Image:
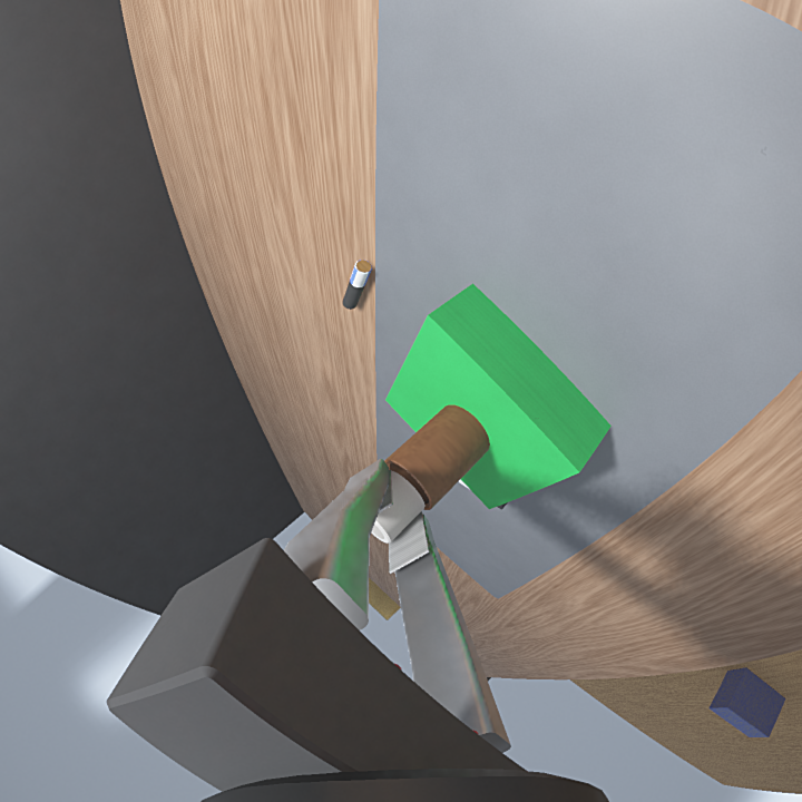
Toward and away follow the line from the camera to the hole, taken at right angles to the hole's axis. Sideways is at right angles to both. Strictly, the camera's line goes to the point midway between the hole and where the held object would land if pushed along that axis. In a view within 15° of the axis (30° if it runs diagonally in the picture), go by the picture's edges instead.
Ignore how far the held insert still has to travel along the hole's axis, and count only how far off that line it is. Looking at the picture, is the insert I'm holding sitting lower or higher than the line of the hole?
lower

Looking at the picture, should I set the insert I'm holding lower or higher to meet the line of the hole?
higher

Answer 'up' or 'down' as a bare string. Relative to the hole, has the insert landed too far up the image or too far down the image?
down
